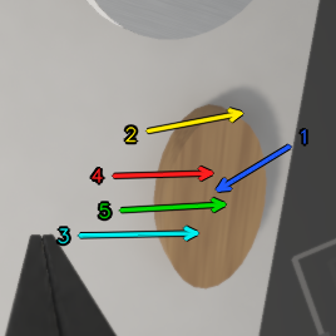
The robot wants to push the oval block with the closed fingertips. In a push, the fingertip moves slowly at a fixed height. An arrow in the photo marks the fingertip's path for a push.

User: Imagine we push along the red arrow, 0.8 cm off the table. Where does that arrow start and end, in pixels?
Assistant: From [114, 175] to [210, 173]

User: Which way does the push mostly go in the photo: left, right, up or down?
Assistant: right

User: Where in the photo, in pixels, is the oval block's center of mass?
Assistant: [207, 200]

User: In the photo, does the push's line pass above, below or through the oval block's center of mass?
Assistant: Above it

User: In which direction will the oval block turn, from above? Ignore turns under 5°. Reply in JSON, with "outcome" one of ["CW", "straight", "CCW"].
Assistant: {"outcome": "CW"}
